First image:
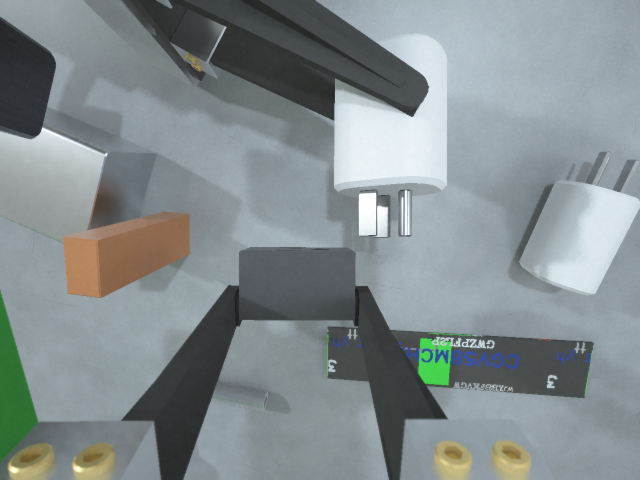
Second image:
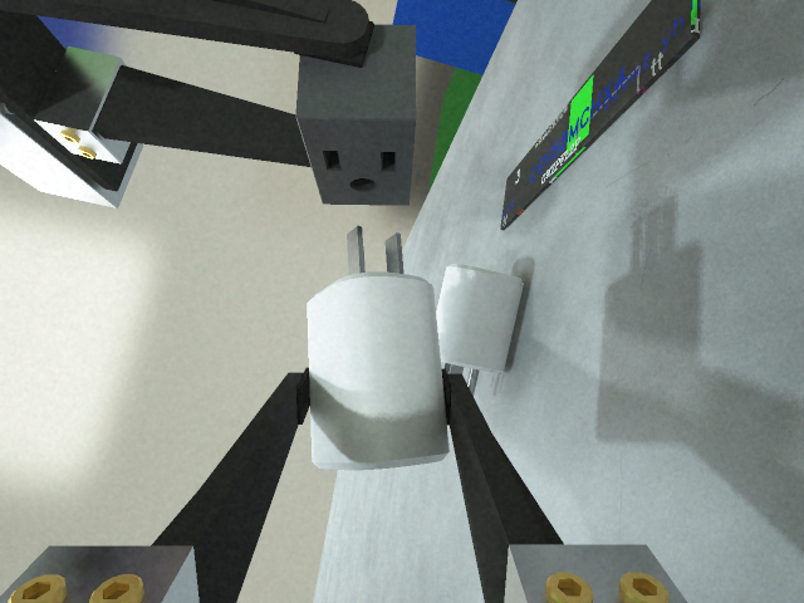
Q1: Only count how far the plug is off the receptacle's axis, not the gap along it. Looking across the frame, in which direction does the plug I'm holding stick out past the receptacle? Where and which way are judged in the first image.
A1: To the right.

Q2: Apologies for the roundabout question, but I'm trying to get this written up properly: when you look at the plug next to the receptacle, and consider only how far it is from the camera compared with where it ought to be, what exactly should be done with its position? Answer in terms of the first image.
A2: Move it closer to the camera

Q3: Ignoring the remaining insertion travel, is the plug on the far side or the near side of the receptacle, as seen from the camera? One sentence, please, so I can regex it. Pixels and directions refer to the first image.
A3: It is on the far side.

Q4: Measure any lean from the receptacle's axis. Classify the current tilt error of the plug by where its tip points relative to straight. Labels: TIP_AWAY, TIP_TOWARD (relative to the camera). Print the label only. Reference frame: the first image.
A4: TIP_TOWARD
